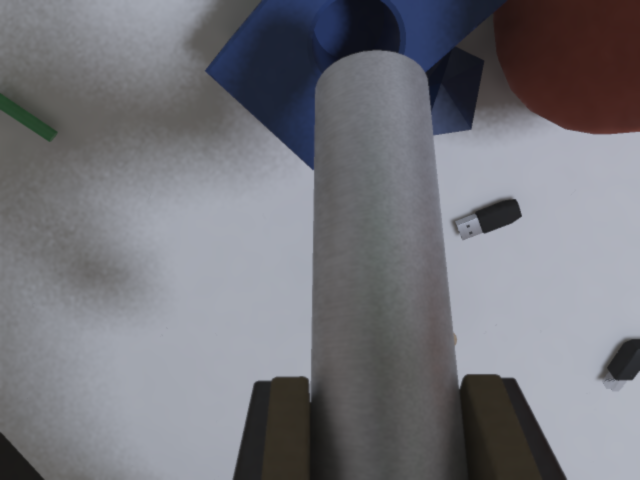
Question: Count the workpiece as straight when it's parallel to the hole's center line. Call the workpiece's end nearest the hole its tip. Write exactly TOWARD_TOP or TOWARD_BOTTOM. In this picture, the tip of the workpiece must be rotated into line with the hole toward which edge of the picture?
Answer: TOWARD_BOTTOM
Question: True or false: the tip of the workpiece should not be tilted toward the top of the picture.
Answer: True
